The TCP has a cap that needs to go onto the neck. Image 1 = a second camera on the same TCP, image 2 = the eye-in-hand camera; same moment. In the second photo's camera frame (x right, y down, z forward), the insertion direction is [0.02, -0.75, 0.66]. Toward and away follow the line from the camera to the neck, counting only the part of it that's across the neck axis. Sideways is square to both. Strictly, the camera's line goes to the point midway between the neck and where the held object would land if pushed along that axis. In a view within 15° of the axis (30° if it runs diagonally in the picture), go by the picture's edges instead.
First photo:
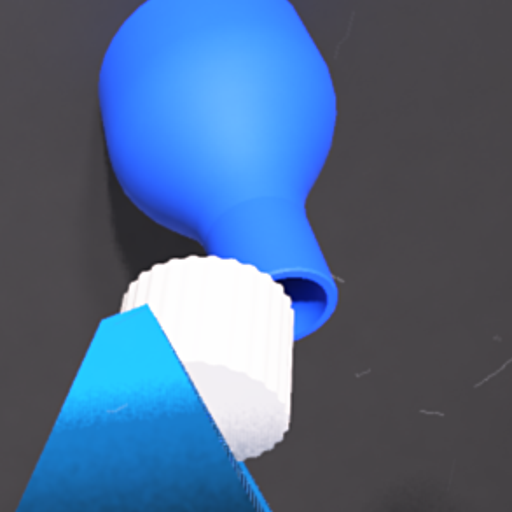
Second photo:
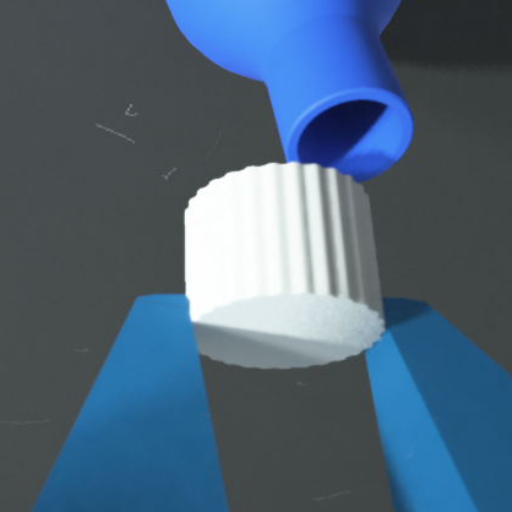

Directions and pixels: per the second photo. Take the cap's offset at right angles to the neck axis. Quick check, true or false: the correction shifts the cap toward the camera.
True

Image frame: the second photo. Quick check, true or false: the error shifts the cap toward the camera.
False

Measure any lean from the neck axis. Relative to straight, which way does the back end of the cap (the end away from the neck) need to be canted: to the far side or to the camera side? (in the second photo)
Camera side

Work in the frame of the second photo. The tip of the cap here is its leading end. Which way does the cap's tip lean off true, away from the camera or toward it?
Toward

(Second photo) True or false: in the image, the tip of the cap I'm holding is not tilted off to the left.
True

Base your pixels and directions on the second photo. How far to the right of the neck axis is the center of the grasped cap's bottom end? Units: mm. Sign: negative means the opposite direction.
-10.0

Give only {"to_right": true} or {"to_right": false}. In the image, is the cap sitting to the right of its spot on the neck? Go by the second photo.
{"to_right": false}
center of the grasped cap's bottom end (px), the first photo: [204, 316]
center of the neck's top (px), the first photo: [281, 309]
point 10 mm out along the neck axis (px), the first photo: [301, 366]
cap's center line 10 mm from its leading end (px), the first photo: [197, 378]
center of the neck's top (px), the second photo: [349, 141]
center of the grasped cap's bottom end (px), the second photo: [274, 213]
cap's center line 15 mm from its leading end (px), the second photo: [282, 330]
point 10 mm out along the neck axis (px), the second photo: [370, 202]
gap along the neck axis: 2.9 mm
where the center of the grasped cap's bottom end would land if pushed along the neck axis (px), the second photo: [270, 197]
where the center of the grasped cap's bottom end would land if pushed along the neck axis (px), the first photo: [200, 300]

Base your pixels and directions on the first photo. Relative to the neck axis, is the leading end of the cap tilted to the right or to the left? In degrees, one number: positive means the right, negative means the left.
15

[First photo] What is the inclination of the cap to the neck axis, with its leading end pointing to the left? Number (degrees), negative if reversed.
-15
